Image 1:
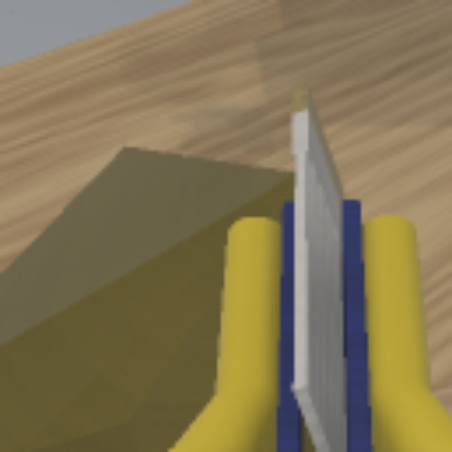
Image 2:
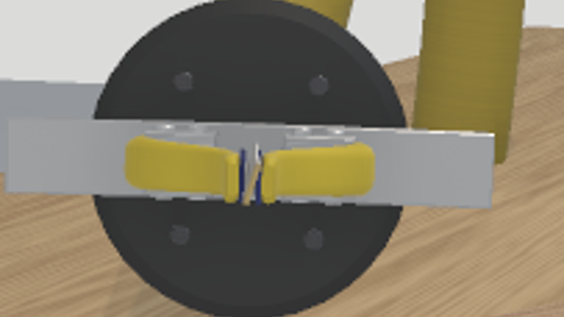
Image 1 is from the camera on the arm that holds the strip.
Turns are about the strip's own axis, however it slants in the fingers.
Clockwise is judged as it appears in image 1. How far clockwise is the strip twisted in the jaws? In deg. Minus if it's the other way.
-16
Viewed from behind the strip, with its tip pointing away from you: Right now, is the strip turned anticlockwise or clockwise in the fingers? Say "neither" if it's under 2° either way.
Anticlockwise
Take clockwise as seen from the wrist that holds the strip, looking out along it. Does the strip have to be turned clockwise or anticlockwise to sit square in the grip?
Clockwise
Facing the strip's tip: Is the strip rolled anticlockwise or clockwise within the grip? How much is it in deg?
Clockwise, 16°
